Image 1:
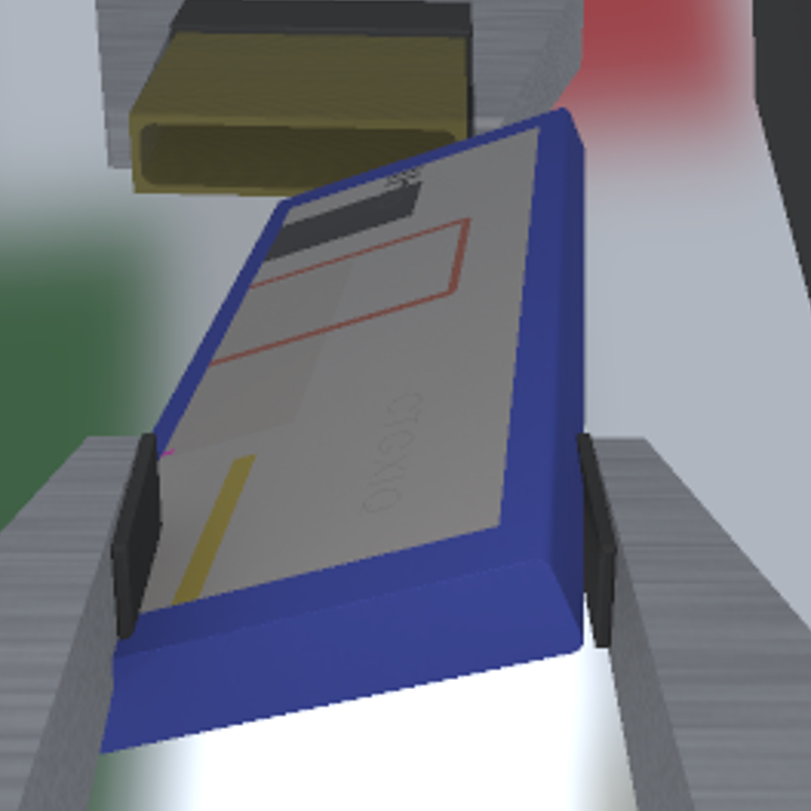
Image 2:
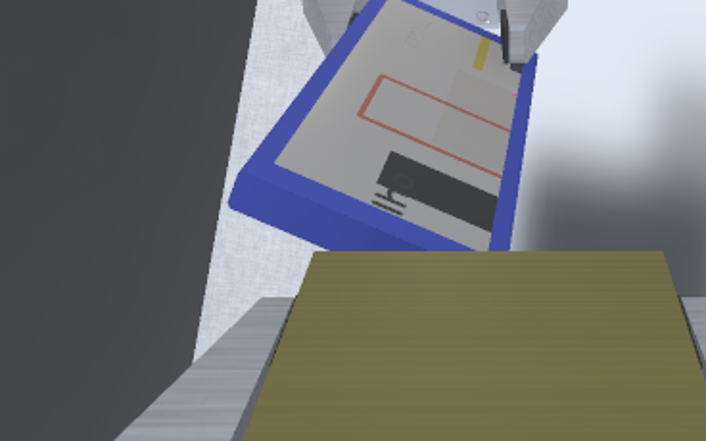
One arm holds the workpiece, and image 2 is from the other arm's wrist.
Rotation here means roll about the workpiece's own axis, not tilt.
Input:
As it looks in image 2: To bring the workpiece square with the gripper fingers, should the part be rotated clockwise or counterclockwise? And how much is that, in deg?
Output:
counterclockwise, 23.1 degrees
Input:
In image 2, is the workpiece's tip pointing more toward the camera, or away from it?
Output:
toward
